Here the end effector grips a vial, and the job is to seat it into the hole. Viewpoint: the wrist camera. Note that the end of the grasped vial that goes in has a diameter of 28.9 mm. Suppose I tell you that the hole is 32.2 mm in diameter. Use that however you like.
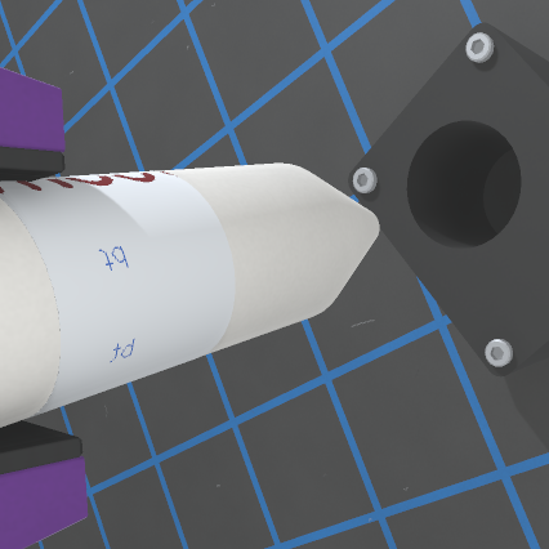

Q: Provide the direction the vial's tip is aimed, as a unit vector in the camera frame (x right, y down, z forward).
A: [0.52, -0.20, 0.83]

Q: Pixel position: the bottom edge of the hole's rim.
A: [455, 248]

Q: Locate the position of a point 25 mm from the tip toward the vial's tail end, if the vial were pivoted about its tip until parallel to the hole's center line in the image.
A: [289, 224]

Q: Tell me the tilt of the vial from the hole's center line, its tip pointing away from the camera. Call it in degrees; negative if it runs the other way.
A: 0

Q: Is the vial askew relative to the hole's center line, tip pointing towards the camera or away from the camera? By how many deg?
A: 0°

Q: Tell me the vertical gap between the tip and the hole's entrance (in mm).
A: 36.8

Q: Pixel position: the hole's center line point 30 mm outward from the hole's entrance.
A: [400, 176]

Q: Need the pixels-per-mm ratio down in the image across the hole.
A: 4.0

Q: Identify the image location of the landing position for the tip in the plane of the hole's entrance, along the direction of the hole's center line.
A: [444, 228]

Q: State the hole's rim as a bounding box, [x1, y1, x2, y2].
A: [407, 120, 521, 248]

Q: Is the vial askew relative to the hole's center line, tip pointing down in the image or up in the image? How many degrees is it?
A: 8° up

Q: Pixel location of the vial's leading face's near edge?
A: [379, 228]

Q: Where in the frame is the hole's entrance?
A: [461, 185]

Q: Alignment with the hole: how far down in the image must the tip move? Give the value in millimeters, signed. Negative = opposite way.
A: -11.4

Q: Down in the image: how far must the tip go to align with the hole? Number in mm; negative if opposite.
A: -11.4

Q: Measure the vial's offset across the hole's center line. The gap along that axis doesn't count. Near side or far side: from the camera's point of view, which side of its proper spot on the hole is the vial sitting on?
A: Far side

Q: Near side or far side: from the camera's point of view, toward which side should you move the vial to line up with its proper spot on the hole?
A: Near side

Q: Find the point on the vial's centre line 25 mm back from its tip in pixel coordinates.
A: [289, 242]
